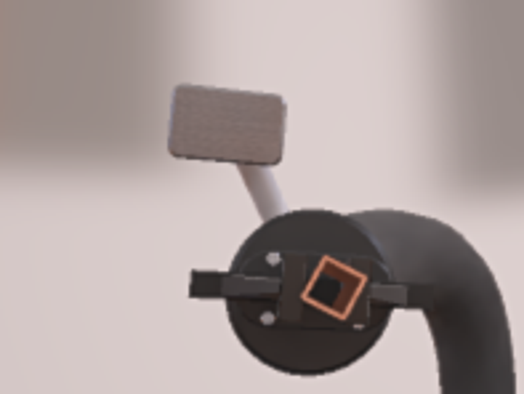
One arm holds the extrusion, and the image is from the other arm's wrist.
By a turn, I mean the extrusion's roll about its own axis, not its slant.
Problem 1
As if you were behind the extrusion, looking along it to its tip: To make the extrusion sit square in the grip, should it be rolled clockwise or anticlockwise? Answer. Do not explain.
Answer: clockwise
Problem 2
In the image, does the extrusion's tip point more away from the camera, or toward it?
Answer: toward
